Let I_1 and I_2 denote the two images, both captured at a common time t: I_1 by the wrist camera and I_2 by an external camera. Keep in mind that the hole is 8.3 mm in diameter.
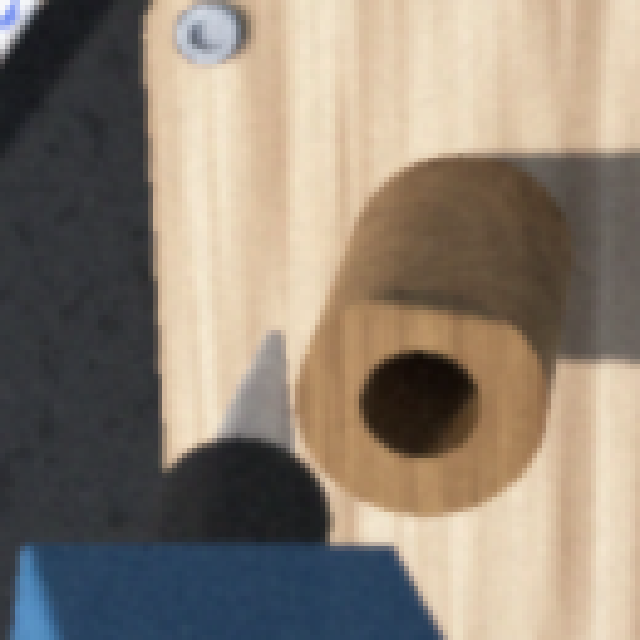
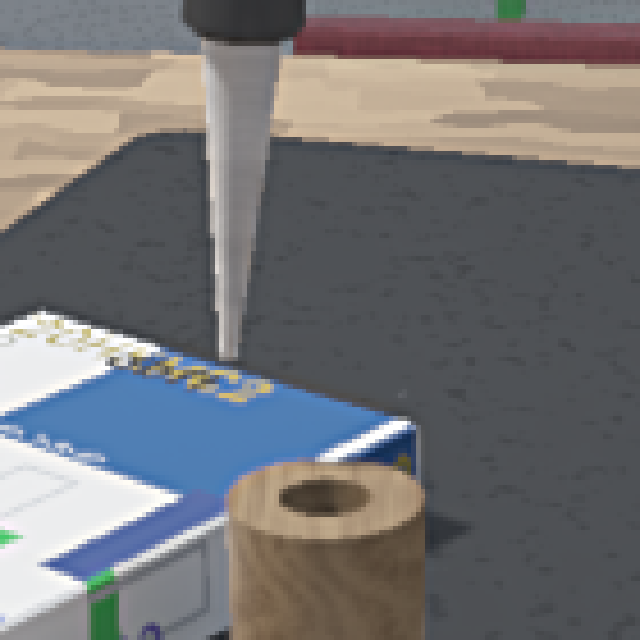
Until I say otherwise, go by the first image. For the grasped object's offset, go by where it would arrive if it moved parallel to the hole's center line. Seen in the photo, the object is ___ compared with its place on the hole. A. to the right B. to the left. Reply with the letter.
B
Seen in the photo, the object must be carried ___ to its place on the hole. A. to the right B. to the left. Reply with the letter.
A
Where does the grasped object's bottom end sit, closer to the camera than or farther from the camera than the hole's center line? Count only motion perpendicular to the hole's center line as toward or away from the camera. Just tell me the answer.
Closer
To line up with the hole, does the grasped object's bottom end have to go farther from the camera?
Yes
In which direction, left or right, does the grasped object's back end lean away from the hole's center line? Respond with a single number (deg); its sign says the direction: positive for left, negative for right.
-4.2
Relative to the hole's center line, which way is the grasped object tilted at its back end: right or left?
Right
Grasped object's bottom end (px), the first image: (273, 339)
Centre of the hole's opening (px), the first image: (419, 404)
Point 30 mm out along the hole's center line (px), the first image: (373, 578)
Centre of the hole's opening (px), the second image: (324, 497)
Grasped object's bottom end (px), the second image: (228, 356)
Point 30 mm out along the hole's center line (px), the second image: (318, 168)
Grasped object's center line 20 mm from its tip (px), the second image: (238, 140)
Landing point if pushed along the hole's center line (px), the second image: (232, 459)
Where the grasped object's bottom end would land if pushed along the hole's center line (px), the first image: (293, 291)
